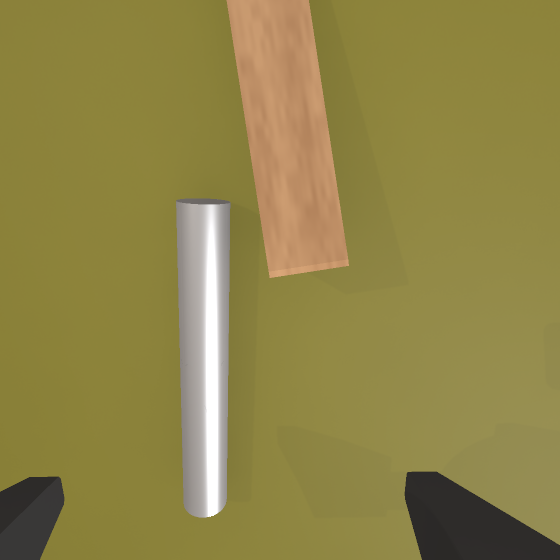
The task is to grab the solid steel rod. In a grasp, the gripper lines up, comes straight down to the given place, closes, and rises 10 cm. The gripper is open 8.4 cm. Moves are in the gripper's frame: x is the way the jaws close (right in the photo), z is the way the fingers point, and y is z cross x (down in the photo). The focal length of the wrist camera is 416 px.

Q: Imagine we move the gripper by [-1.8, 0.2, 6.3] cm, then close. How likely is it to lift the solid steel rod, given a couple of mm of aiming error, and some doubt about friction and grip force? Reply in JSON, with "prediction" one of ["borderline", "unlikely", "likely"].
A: {"prediction": "borderline"}
